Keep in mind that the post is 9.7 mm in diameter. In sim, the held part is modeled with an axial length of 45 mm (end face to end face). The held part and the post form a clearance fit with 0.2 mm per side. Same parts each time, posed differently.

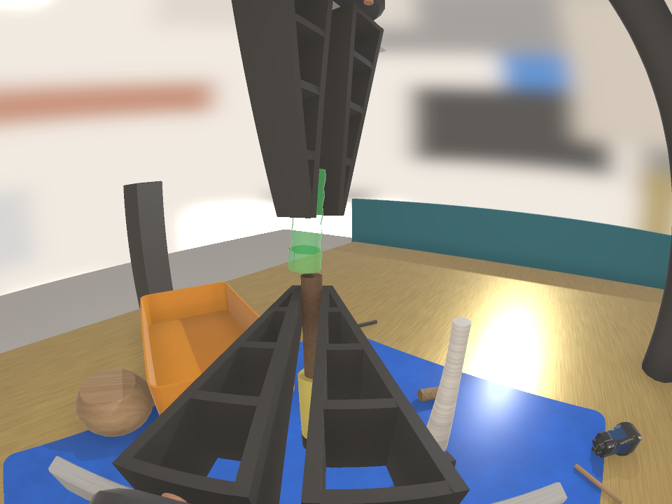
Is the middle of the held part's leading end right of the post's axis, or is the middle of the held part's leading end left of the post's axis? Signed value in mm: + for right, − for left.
-3

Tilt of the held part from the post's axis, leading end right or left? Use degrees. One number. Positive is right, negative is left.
-4

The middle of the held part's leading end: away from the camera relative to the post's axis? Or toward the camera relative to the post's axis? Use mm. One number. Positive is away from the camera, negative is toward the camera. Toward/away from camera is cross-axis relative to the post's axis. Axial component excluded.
+2

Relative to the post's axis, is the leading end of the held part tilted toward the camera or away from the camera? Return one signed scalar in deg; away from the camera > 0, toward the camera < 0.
+5
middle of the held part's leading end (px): (304, 269)
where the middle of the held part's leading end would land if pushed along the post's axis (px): (304, 274)

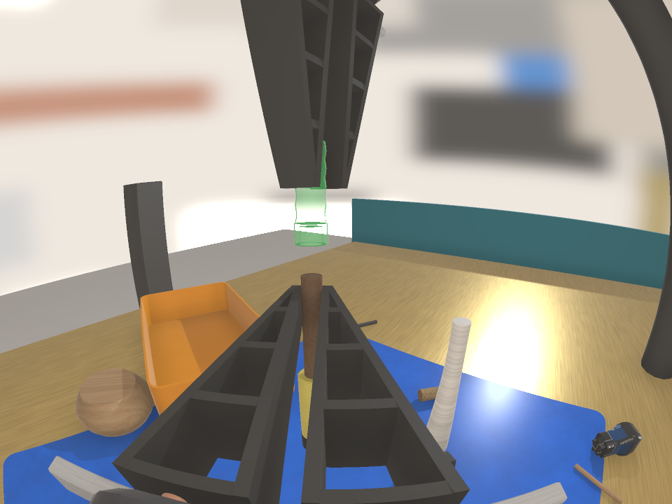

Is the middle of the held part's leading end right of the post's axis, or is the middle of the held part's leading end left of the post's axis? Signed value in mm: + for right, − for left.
0

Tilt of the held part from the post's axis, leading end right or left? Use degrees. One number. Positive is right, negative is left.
0

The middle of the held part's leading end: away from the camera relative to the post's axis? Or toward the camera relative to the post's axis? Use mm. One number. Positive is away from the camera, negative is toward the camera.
0

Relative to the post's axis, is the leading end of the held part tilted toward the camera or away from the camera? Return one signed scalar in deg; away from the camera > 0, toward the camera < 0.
0
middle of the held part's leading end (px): (311, 244)
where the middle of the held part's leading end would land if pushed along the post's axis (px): (311, 275)

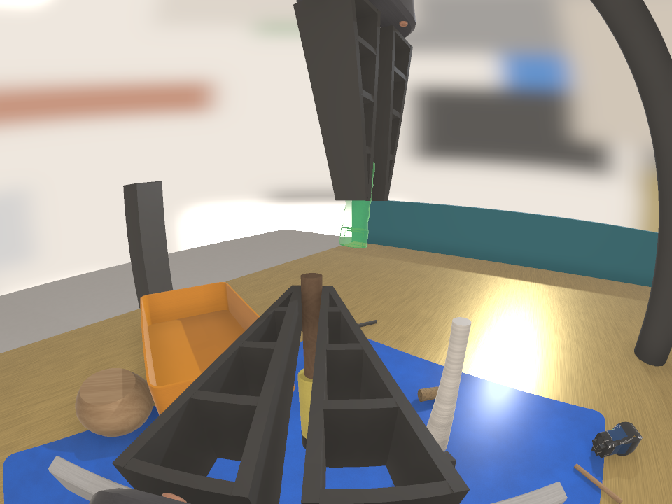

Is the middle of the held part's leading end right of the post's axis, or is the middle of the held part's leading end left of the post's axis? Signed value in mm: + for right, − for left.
+20

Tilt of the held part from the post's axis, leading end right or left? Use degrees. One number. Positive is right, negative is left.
-7

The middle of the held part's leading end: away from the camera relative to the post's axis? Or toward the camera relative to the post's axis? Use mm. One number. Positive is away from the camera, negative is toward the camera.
+28

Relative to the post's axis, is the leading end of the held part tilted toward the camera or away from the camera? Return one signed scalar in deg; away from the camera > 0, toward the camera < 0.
-1
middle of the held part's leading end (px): (352, 245)
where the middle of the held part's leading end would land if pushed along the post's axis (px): (352, 262)

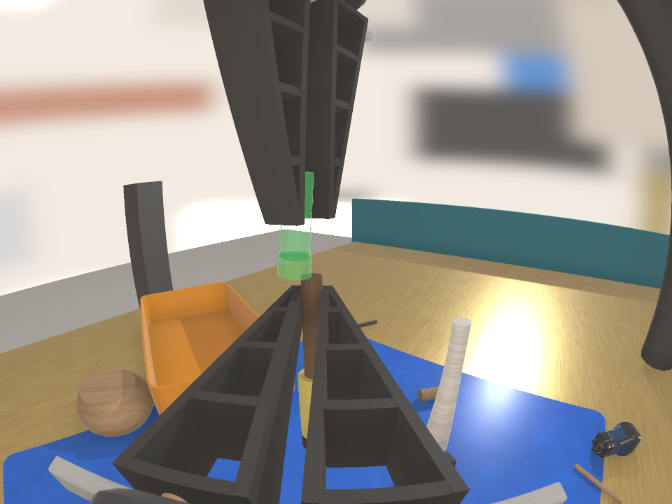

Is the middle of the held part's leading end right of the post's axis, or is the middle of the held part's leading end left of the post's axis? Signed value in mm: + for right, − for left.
-8

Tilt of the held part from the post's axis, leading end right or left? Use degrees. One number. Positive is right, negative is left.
-3

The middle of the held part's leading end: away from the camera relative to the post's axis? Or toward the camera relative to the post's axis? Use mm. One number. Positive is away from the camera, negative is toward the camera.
-3

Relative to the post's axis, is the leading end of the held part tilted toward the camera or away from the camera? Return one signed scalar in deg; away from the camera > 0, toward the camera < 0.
+2
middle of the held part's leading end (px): (294, 276)
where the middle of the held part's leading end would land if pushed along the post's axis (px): (294, 277)

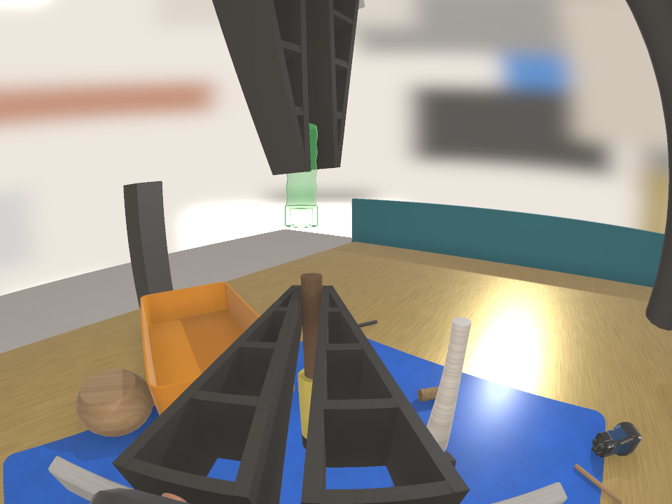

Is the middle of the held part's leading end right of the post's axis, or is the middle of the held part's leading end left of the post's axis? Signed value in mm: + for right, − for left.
-4

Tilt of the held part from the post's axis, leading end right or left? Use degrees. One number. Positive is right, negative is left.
-1

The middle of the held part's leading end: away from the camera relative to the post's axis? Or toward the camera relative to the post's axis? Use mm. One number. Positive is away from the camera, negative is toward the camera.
+3

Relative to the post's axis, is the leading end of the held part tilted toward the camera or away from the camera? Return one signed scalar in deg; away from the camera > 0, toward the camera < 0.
+1
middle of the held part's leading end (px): (301, 225)
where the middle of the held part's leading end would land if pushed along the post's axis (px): (302, 273)

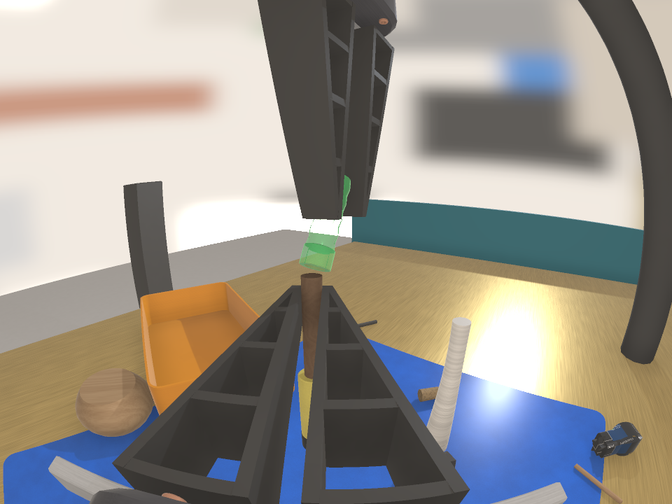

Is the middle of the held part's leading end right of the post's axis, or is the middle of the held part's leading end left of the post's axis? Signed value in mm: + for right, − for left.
+1

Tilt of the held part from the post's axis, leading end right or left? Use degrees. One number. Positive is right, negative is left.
-15

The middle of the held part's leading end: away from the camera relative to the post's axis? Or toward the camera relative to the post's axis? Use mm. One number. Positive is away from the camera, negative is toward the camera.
+2

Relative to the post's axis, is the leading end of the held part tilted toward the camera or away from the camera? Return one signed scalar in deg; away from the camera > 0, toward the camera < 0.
-21
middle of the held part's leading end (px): (314, 267)
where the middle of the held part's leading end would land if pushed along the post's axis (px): (314, 274)

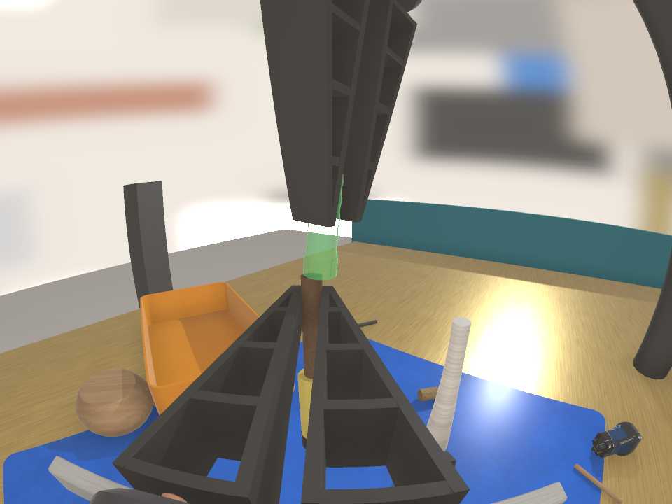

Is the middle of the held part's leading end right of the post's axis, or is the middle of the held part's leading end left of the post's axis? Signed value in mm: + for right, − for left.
+4

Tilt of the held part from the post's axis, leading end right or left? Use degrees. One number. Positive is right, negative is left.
-4

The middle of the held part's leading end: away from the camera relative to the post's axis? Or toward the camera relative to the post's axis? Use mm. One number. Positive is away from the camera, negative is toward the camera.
-3

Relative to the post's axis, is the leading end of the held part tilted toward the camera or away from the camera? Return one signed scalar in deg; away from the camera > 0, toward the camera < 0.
+6
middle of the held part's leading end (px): (319, 274)
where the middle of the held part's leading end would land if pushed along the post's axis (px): (319, 277)

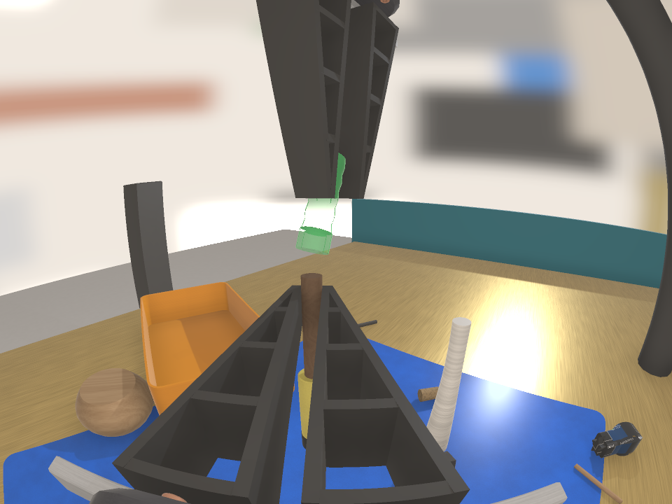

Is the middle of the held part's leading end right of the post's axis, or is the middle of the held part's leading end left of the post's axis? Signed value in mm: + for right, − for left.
0

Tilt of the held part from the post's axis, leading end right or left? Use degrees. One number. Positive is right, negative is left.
-12

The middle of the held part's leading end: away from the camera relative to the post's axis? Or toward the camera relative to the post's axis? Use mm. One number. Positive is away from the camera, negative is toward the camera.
-1

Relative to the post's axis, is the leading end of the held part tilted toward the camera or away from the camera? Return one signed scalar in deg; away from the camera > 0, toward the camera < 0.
-15
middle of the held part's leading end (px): (311, 251)
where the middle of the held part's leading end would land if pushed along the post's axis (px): (312, 276)
